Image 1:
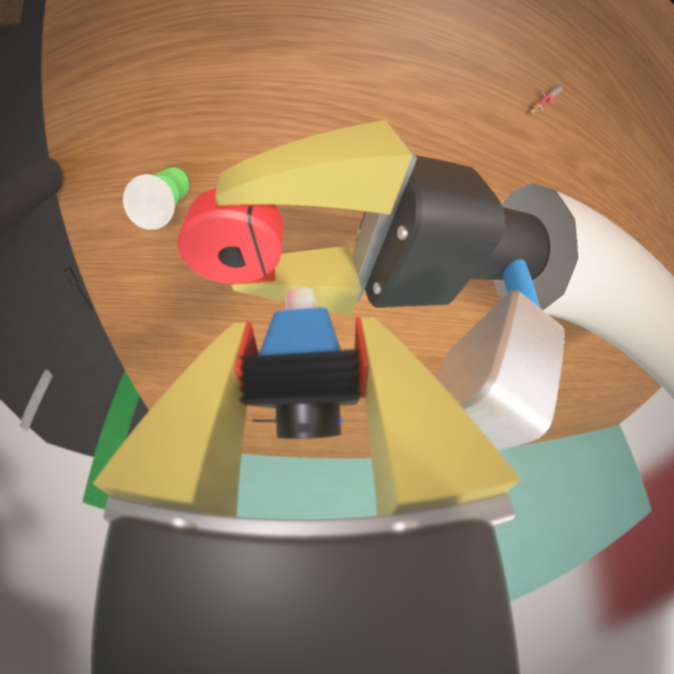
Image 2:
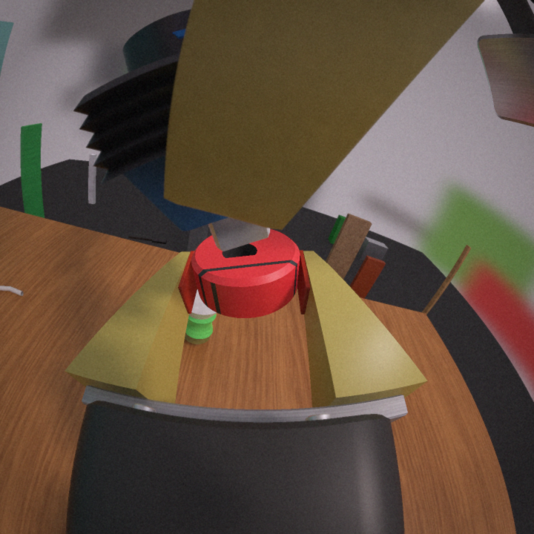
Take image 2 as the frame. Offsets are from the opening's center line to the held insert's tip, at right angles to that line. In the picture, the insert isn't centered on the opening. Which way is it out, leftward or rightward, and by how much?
Rightward, 1.3 mm
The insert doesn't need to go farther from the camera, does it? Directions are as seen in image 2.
Yes, it does.
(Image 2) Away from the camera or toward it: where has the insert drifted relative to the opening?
Toward it
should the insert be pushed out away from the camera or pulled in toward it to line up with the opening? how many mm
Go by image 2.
pushed out away from the camera, 27.4 mm
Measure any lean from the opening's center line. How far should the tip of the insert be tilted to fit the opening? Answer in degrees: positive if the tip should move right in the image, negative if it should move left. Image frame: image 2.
-11°
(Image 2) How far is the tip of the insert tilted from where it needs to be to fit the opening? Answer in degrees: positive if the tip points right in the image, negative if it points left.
+11°
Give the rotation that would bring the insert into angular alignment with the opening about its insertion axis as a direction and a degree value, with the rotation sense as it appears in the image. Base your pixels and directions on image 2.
clockwise 4 deg
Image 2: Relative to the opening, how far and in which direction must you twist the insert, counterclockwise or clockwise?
Twist it 4° clockwise.
